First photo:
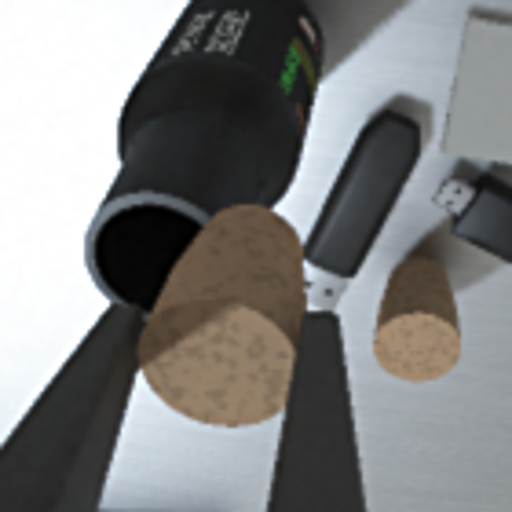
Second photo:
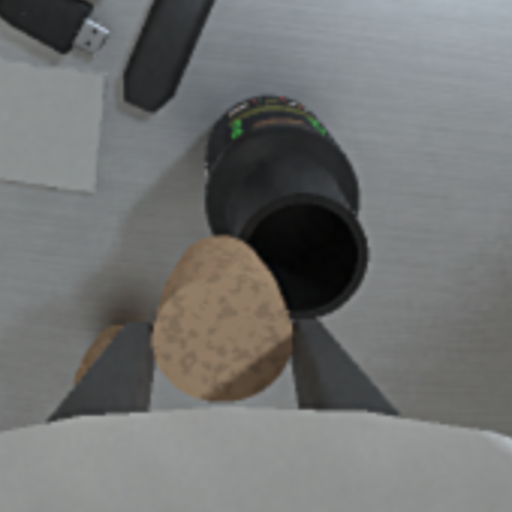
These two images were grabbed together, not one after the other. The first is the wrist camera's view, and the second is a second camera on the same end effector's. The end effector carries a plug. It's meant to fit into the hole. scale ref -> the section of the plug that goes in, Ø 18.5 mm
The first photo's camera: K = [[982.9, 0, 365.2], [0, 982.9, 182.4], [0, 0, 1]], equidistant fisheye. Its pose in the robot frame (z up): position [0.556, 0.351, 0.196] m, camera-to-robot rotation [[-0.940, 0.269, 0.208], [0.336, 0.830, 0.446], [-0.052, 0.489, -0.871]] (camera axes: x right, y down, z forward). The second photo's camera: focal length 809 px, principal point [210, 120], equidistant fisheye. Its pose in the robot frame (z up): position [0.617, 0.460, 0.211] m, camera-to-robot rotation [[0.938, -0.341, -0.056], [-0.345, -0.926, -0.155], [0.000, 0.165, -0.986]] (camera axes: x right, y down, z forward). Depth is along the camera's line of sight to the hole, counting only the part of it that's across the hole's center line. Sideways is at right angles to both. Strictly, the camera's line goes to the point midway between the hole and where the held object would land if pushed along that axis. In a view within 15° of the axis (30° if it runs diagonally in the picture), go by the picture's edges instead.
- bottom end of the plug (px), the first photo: [251, 249]
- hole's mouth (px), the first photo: [157, 262]
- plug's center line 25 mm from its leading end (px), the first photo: [218, 363]
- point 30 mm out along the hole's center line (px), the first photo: [102, 401]
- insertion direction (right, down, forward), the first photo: [0.05, -0.49, 0.87]
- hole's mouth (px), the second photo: [301, 258]
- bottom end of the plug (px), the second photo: [219, 276]
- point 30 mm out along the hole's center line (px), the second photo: [325, 332]
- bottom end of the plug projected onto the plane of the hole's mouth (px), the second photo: [219, 276]
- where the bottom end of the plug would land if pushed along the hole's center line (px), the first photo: [252, 248]

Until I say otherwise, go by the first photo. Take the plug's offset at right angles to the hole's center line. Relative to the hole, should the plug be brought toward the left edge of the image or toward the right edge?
It should be brought toward the left edge.
